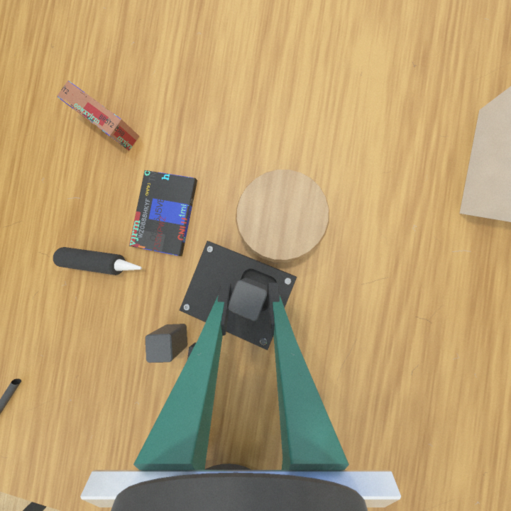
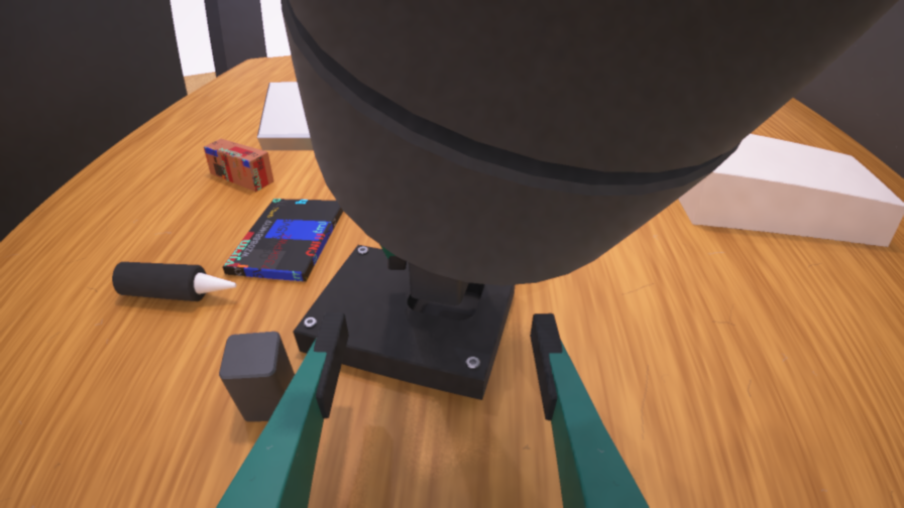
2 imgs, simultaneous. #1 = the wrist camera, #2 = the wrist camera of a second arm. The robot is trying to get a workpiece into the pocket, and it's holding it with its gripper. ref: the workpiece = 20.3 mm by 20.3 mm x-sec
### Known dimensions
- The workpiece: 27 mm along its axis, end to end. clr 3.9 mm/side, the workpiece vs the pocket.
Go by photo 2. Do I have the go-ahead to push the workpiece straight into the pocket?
Yes. It's lined up and straight, so push it straight in.
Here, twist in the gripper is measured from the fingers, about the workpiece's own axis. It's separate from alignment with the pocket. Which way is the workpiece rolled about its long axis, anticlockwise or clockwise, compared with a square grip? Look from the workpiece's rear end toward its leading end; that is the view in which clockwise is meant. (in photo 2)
Clockwise
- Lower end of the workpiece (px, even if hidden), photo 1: (252, 294)
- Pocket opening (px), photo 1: (255, 289)
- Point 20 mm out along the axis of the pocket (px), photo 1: (252, 293)
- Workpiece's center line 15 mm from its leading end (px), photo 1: (249, 297)
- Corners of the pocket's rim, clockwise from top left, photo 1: (245, 265), (279, 279), (266, 314), (232, 299)
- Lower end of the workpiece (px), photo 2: (441, 286)
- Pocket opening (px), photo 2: (446, 292)
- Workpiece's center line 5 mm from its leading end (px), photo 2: (441, 276)
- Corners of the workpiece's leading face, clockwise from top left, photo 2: (425, 268), (469, 275), (458, 306), (411, 297)
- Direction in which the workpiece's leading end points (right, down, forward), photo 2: [0.00, 0.80, 0.60]
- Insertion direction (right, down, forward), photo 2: [0.00, 0.80, 0.60]
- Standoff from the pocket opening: 5.9 mm
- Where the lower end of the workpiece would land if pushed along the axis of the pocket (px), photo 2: (441, 297)
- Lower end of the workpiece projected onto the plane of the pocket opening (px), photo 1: (252, 293)
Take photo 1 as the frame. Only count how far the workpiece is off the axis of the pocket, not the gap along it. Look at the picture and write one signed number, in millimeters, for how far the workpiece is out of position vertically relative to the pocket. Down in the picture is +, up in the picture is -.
+2.6 mm
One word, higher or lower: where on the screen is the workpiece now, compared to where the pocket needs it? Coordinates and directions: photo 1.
lower
